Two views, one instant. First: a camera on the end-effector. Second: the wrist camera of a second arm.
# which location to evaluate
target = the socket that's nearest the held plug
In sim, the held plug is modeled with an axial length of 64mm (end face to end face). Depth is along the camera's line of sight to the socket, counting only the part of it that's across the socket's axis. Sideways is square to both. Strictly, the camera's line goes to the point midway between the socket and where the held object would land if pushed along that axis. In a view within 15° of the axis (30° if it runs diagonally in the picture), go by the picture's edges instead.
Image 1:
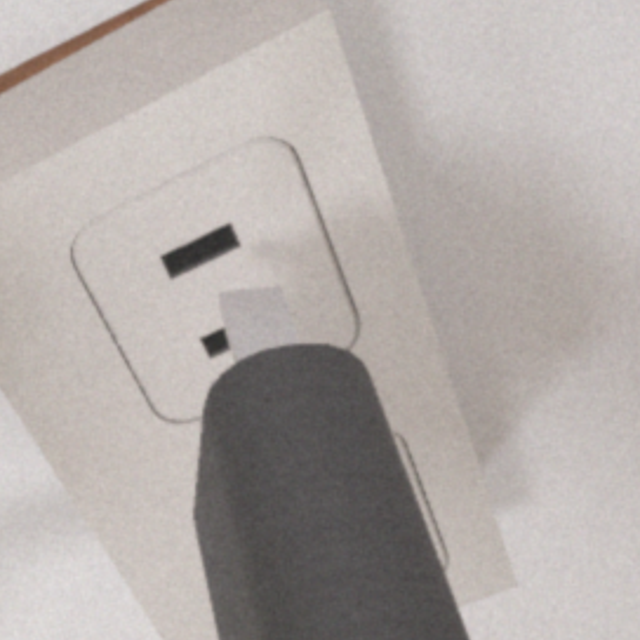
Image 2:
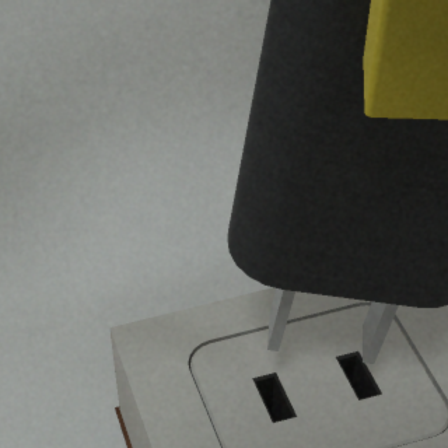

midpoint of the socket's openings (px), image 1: (219, 293)
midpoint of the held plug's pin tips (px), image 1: (243, 338)
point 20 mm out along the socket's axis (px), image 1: (265, 397)
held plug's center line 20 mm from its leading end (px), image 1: (281, 474)
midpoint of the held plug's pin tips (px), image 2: (320, 340)
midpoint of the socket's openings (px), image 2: (316, 386)
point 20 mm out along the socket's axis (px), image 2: (329, 287)
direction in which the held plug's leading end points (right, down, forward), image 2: [-0.06, 0.58, 0.81]
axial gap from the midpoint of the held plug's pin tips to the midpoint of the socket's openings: 9.5 mm
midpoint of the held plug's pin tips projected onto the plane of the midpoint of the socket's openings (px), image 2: (315, 384)
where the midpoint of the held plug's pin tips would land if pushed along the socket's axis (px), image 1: (222, 291)
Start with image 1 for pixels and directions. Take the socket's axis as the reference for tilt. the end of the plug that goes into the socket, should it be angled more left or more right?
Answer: left
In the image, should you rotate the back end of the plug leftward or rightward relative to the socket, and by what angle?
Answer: Rightward, 5°
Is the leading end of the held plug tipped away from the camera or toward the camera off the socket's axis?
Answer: toward
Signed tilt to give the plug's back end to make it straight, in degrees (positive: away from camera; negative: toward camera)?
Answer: -5°
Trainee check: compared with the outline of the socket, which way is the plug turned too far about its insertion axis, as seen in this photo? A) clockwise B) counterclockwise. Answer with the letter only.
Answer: A
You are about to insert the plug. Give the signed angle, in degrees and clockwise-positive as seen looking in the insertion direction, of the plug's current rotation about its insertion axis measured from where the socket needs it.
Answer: +23°
